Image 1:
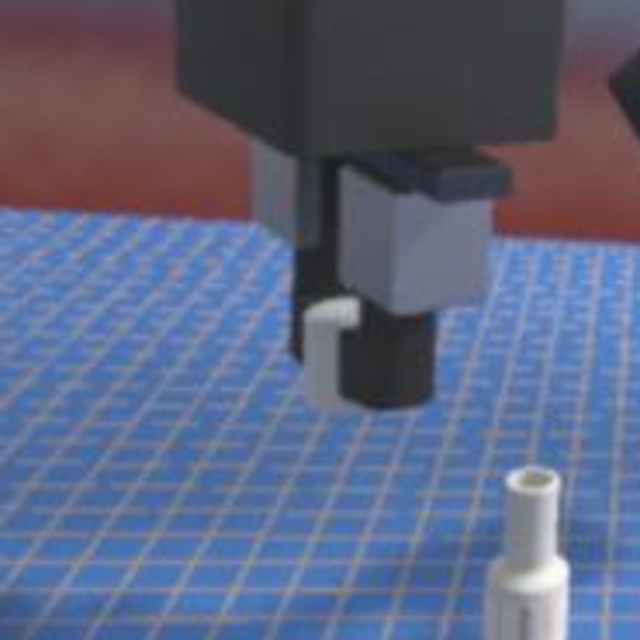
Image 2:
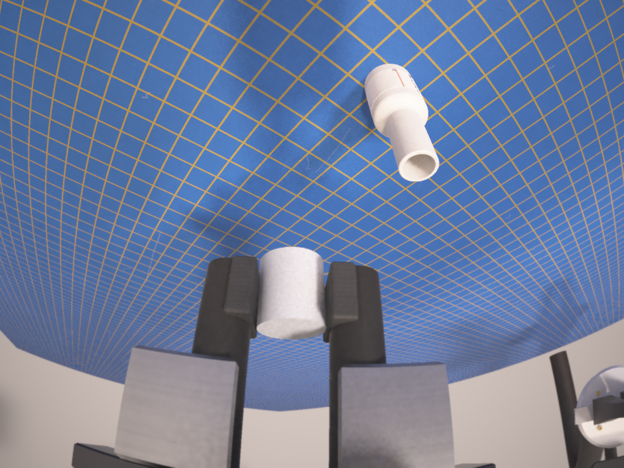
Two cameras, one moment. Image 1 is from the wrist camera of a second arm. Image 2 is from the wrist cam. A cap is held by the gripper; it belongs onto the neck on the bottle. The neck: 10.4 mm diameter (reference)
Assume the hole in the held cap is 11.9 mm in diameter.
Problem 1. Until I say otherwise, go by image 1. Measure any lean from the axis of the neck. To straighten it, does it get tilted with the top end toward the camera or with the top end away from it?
Top away
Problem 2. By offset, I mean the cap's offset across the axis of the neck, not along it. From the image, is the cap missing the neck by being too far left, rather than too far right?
Yes
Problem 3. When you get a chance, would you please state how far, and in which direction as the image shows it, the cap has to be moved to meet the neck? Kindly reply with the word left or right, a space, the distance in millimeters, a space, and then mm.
right 36.3 mm
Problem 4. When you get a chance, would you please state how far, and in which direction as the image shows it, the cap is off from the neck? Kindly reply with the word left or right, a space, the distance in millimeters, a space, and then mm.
left 36.3 mm
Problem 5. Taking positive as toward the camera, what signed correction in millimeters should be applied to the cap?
+14.6 mm
